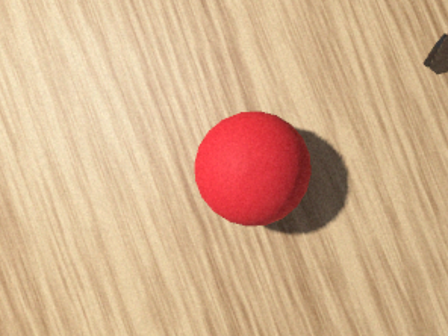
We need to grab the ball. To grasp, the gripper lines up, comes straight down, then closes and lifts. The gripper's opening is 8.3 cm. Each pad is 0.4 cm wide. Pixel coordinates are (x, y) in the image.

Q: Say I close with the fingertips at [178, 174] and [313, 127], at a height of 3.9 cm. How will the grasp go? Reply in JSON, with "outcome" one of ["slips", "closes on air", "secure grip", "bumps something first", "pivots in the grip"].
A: {"outcome": "secure grip"}
